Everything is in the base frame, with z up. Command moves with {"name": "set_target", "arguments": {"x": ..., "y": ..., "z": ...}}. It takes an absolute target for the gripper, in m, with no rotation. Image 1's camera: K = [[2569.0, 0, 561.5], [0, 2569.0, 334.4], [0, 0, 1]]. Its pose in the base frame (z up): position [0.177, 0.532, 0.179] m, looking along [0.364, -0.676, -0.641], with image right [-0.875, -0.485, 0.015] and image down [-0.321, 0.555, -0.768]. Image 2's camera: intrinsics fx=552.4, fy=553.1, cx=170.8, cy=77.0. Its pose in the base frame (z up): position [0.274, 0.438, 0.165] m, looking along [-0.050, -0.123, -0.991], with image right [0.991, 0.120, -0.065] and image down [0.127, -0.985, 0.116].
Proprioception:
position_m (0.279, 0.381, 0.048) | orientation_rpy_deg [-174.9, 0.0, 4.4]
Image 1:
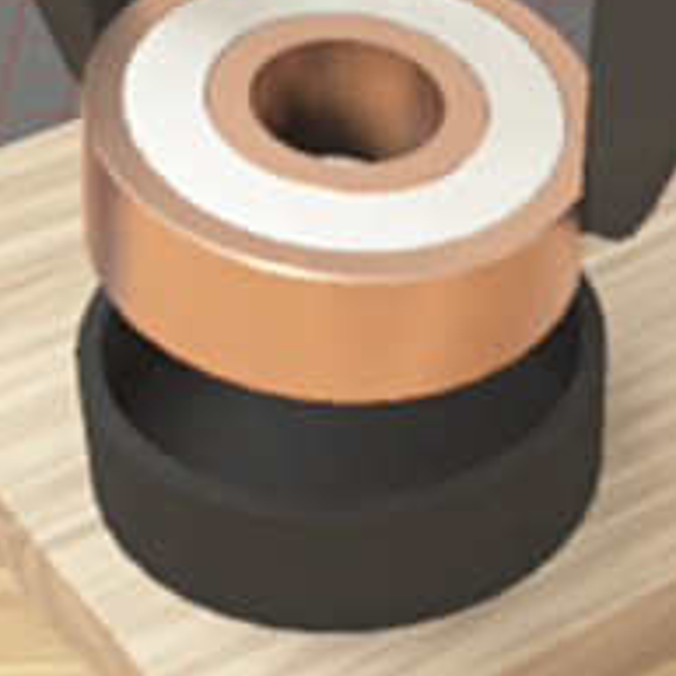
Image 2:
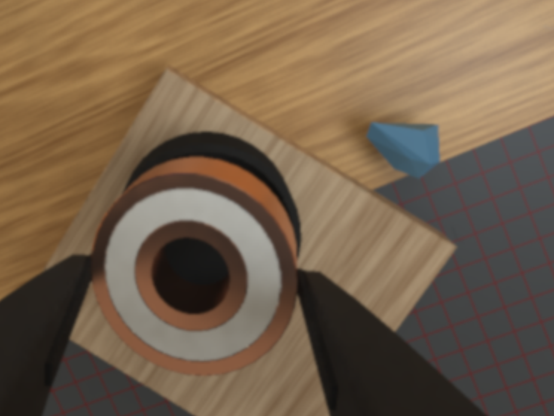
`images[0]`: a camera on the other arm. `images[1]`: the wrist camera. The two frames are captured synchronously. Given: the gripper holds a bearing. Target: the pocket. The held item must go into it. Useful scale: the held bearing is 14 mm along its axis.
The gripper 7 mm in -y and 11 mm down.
{"name": "set_target", "arguments": {"x": 0.279, "y": 0.374, "z": 0.037}}
